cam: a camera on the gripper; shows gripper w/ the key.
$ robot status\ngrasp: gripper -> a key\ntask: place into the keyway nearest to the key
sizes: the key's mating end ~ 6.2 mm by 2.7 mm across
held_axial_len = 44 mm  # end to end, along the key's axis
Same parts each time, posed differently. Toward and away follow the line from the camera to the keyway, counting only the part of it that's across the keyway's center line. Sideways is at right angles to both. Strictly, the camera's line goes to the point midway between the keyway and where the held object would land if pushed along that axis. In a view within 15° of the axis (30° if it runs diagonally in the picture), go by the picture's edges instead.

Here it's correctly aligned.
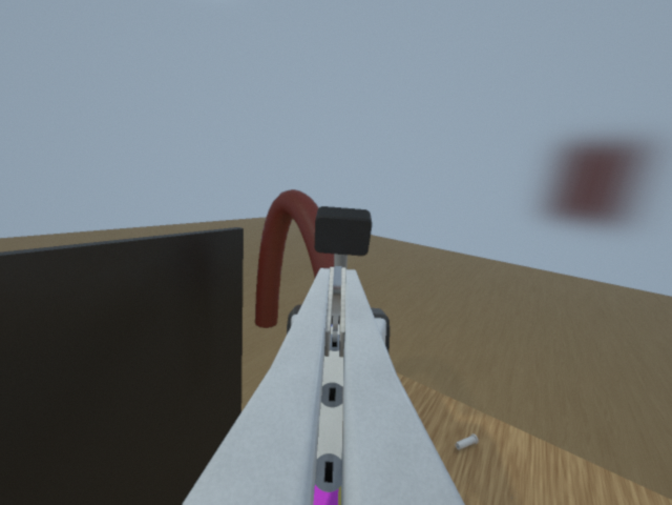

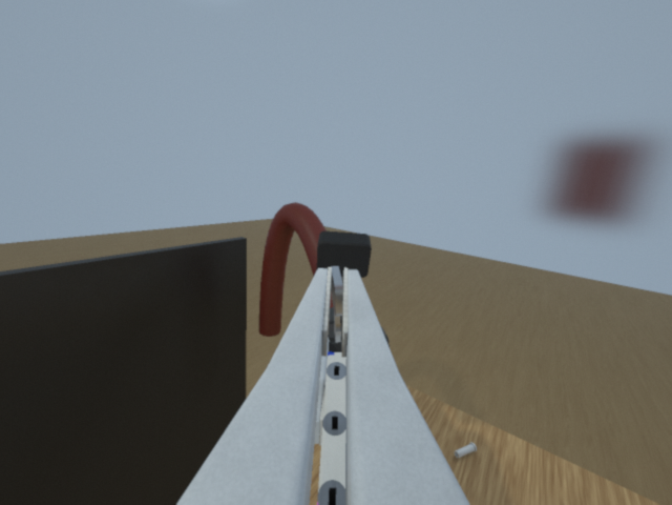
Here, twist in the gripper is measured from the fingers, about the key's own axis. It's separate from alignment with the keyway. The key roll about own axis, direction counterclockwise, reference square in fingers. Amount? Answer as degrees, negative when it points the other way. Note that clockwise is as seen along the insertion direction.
10
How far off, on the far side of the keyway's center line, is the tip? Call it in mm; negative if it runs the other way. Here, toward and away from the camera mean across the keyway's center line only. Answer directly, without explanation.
-1.3
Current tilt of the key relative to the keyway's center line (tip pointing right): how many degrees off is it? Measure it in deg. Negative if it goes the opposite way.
3
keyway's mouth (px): (336, 370)

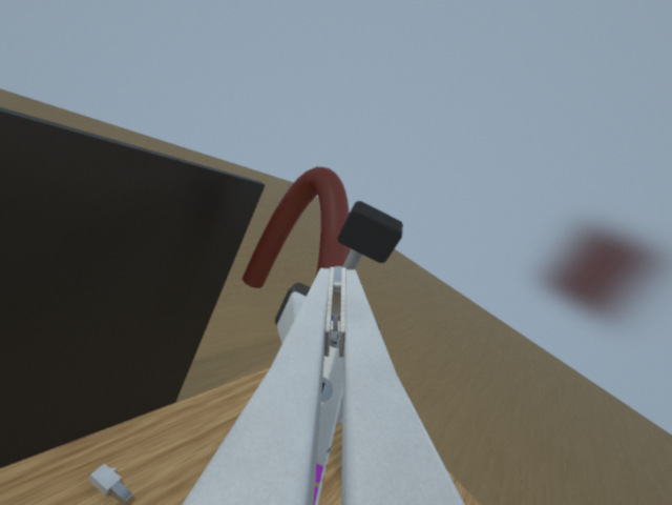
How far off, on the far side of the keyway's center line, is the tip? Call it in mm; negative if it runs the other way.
-1.9
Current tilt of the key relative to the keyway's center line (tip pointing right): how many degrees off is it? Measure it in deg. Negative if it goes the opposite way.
19
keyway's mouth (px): (335, 338)

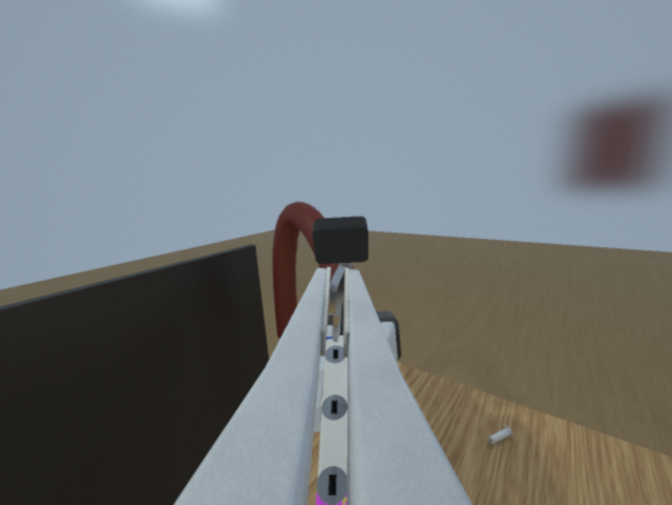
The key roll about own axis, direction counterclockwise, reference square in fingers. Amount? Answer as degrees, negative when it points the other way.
-14
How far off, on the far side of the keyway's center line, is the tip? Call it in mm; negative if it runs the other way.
0.6
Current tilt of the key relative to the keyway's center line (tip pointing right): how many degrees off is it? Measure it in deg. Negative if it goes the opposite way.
-8
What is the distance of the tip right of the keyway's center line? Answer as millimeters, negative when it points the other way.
1.1
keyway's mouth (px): (335, 354)

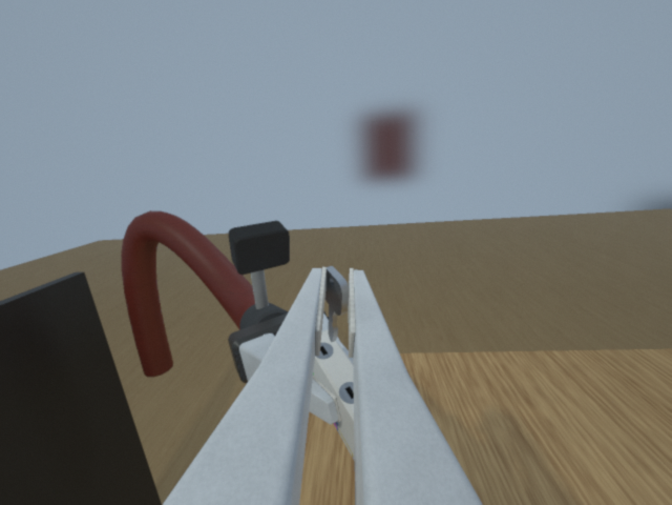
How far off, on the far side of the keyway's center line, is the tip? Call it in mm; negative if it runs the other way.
-8.5
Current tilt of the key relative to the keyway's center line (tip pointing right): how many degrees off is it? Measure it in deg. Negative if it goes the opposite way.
0
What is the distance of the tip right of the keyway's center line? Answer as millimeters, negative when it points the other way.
5.2
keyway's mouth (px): (323, 350)

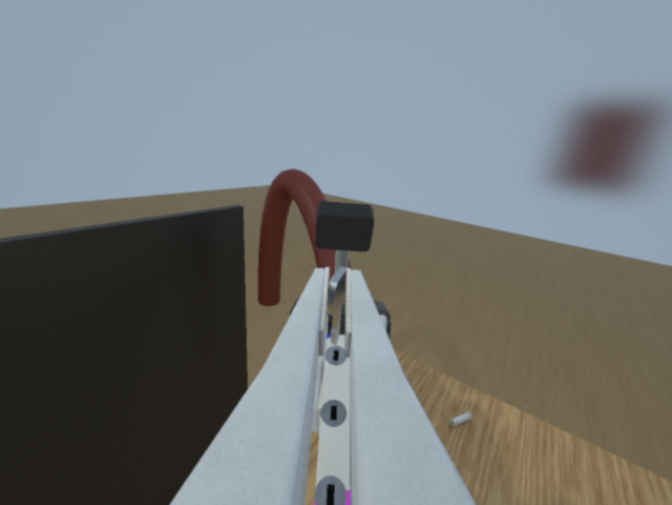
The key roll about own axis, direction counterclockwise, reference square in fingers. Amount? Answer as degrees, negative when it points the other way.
-21
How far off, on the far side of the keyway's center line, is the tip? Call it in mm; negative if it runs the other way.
1.0
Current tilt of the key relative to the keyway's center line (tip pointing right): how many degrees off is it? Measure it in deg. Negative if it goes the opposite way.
-1
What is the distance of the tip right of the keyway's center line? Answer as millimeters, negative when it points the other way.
-1.3
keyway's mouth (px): (336, 355)

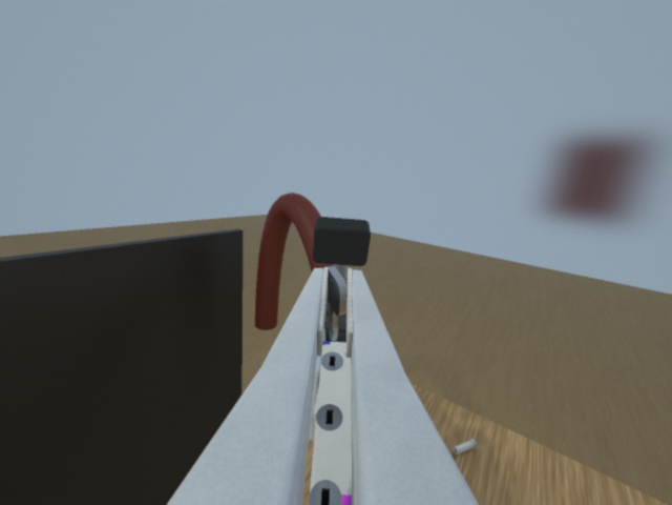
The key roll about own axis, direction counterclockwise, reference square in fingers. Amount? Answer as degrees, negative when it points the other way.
25
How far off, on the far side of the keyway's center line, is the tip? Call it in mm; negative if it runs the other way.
5.3
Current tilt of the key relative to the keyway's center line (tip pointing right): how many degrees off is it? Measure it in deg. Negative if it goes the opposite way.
0
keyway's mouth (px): (332, 361)
